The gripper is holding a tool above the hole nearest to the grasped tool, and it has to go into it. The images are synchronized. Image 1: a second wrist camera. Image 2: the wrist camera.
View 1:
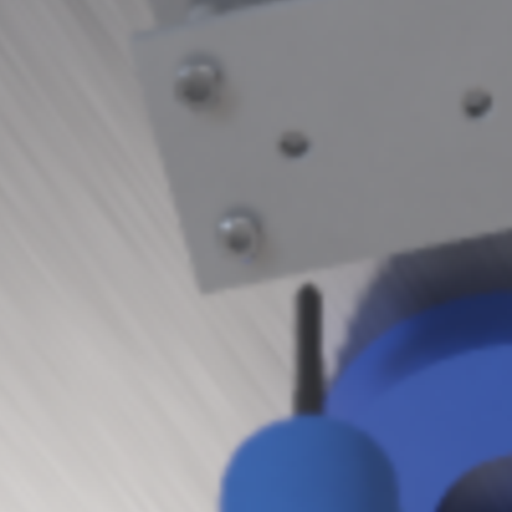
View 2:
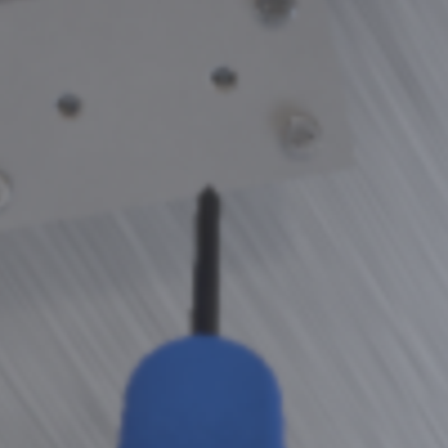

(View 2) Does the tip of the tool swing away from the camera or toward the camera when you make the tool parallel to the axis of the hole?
away

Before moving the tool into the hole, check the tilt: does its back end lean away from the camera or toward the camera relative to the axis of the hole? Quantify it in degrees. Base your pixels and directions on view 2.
2 degrees away
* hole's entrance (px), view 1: (295, 146)
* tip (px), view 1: (308, 282)
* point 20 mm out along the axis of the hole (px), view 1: (297, 219)
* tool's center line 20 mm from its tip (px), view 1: (308, 389)
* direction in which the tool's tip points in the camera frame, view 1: [0.00, -0.41, 0.91]
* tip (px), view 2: (209, 185)
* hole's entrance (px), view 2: (222, 78)
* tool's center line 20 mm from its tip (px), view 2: (206, 295)
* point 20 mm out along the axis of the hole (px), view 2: (219, 145)
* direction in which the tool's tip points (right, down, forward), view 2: [0.00, -0.28, 0.96]
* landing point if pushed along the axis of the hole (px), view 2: (216, 71)
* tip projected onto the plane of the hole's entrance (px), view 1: (303, 154)
